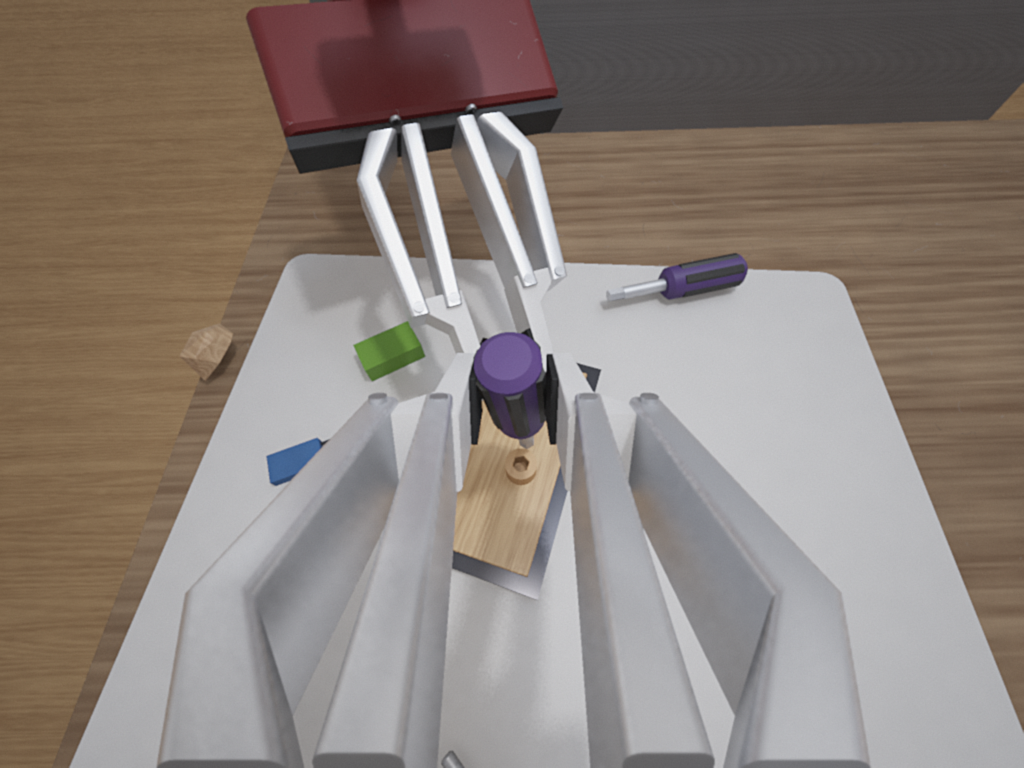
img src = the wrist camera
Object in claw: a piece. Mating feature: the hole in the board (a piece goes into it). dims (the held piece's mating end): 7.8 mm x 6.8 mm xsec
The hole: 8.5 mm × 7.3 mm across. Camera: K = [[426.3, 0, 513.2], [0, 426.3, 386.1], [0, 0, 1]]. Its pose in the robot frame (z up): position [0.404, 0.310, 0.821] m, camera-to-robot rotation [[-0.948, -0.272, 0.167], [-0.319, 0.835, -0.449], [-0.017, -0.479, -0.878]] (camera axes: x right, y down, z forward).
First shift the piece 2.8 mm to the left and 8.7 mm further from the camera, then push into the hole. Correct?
No. That move goes the wrong way. Tilt the piece's top 4.2 degrees to the right and 5.7 degrees further from the camera, pivoting on its tip. Turn it 18.6 degrees clockwise, as seen from its top. Shift the piece 2.8 mm to the left and 8.7 mm nearer to the camera. Then push it straight in.

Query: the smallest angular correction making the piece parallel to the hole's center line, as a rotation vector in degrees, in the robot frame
[7, -2, 0]

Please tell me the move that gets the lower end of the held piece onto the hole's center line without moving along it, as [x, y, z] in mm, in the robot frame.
[0.1, 9.1, 0.0]

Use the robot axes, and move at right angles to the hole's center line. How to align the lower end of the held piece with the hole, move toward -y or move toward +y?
+y
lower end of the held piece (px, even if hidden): (526, 441)
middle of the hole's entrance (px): (520, 463)
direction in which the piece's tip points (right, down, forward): [0.09, 0.39, 0.92]
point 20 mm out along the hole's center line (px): (520, 449)
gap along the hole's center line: 7.1 mm
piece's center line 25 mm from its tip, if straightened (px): (527, 421)
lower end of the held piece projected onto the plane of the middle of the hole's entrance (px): (526, 447)
